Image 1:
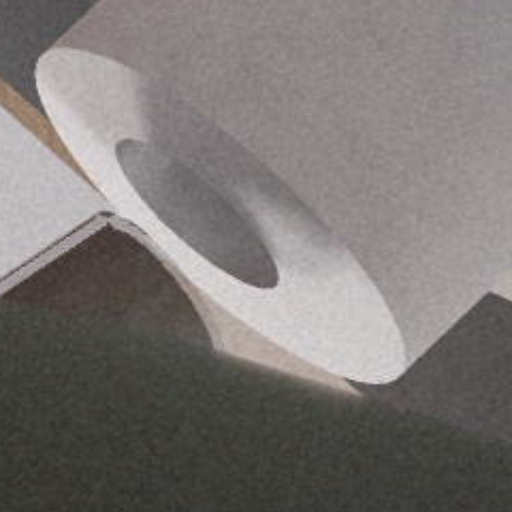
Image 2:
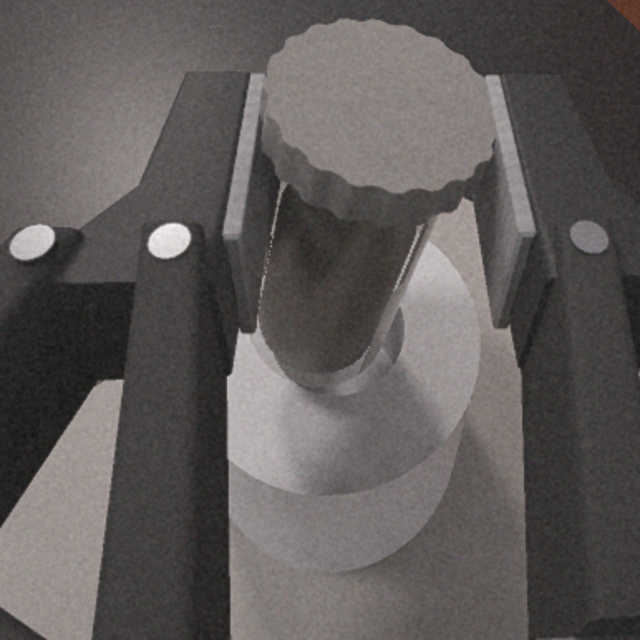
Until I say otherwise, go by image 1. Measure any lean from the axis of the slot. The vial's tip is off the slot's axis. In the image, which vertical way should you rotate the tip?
Up
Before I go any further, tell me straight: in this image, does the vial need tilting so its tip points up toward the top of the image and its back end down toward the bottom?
Yes
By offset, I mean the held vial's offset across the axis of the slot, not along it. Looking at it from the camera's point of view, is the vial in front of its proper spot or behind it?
front
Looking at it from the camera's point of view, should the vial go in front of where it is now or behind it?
behind
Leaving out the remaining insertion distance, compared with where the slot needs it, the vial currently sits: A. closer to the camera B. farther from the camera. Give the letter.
A
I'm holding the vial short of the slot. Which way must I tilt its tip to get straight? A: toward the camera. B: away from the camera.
A
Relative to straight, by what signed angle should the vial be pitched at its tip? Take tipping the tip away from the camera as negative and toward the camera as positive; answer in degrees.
+3°
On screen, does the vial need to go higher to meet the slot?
Yes
